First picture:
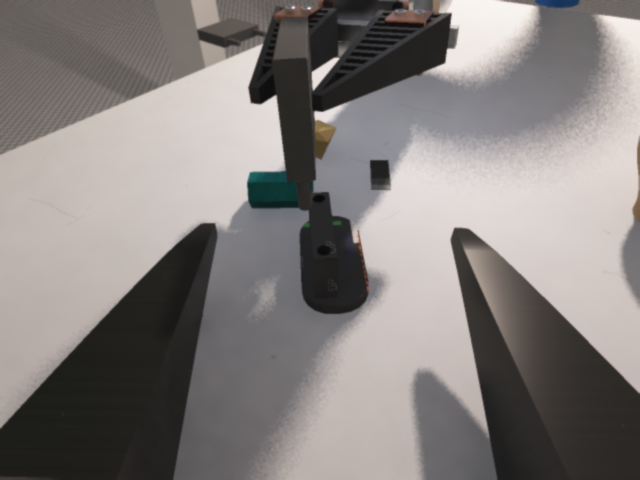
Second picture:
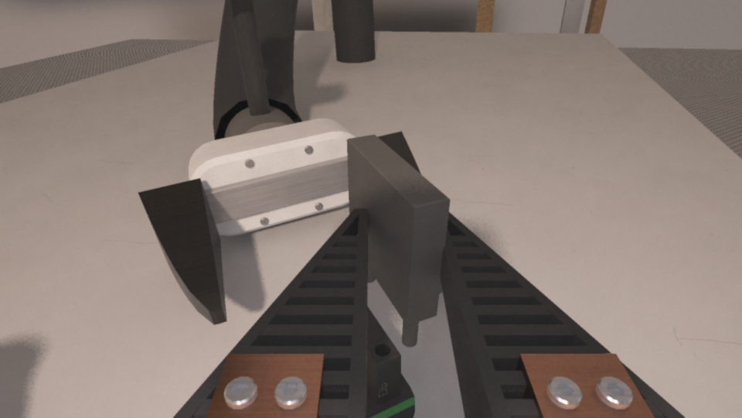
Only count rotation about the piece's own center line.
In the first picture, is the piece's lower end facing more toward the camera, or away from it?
Away
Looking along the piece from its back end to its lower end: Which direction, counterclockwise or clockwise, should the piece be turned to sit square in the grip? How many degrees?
Clockwise, 23.6 deg
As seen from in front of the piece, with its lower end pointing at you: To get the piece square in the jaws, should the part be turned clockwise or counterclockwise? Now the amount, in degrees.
Counterclockwise, 23.6 deg
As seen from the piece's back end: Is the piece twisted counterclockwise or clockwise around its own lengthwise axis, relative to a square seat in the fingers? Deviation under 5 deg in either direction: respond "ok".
Counterclockwise
